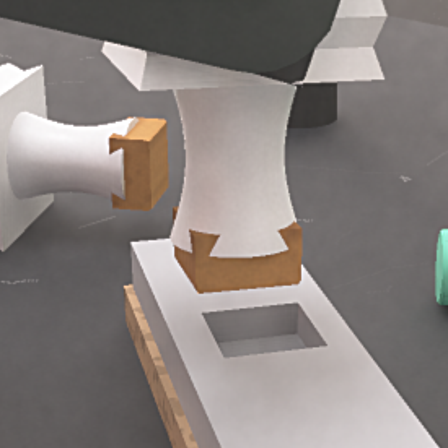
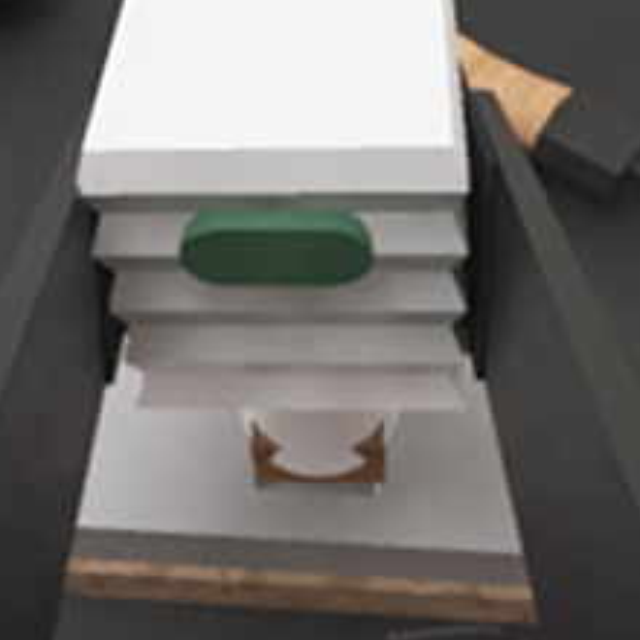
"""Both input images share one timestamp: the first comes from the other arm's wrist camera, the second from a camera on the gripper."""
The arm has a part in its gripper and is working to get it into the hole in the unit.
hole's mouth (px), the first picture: [262, 328]
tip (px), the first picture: [236, 272]
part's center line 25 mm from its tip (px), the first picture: [234, 108]
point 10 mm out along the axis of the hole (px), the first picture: [263, 270]
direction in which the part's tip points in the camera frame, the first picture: [0.00, 0.92, 0.40]
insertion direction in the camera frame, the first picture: [-0.01, 0.88, 0.47]
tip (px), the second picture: [323, 424]
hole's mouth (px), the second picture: [317, 433]
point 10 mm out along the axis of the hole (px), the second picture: [317, 393]
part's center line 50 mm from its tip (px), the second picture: [293, 157]
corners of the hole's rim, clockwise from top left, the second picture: [263, 375], [377, 382], [376, 496], [252, 489]
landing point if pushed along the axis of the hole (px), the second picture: [322, 466]
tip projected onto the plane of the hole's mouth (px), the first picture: [236, 334]
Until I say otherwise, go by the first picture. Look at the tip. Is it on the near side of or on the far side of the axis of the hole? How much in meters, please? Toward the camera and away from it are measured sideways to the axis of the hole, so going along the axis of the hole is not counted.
near side, 0.0020 m
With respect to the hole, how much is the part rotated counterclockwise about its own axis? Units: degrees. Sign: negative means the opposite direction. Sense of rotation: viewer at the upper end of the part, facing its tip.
0
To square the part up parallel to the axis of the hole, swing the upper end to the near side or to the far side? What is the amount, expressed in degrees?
near side, 4°
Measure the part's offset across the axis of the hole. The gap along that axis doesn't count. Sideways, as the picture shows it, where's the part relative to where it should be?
Too far left
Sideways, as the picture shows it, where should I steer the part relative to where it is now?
Further right
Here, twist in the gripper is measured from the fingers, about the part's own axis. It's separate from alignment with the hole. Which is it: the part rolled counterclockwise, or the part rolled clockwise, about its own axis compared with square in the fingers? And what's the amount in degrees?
clockwise, 4°
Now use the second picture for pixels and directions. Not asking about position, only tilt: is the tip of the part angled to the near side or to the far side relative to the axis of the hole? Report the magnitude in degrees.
near side, 1°
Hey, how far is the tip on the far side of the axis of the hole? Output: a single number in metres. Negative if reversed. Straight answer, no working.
-0.0045
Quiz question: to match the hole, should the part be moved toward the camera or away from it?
Away from it
